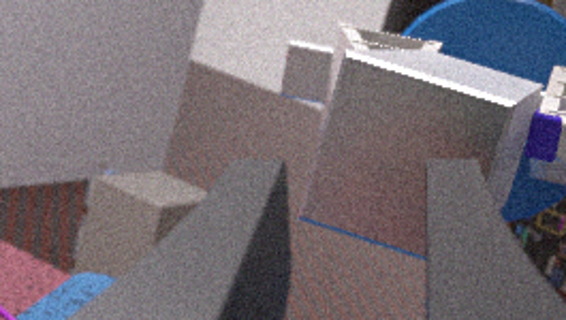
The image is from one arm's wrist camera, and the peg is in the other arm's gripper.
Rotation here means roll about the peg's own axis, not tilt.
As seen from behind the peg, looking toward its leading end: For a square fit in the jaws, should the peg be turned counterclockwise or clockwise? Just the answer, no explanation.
clockwise

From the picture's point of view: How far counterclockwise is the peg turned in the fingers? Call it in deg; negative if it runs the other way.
-5.6
